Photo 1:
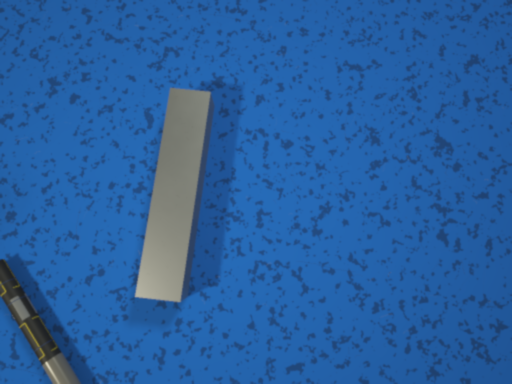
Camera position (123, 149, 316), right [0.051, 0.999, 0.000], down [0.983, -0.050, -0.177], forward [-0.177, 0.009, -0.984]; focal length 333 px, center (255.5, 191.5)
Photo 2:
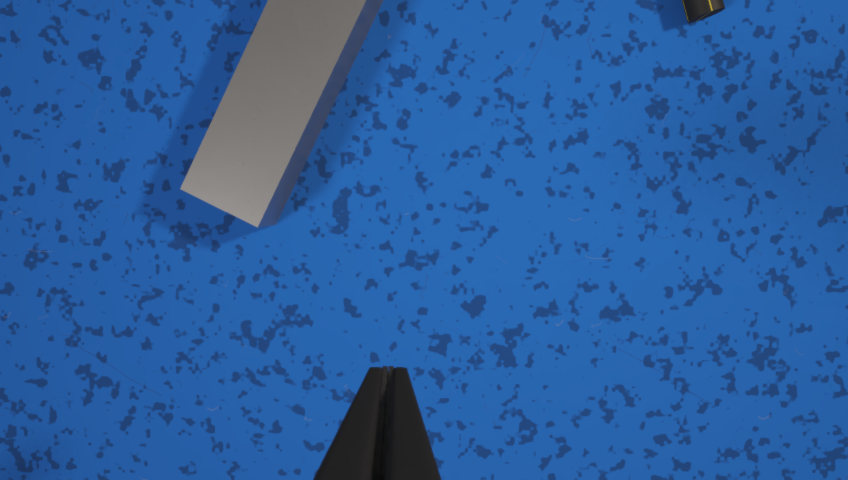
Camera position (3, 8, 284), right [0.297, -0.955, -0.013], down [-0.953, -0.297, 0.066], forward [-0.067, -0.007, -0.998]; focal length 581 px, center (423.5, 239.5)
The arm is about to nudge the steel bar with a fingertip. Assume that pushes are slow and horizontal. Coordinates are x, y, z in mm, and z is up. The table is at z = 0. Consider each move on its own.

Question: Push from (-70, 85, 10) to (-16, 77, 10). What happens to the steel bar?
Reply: It slides along with almost no turn.

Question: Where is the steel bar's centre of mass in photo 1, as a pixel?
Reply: (178, 191)

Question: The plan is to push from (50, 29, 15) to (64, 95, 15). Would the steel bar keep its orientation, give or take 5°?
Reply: No.

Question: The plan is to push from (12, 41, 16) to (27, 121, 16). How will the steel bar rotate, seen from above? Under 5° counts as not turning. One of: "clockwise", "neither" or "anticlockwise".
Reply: clockwise

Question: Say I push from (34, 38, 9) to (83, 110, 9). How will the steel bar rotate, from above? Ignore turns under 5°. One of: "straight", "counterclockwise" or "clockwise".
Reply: clockwise
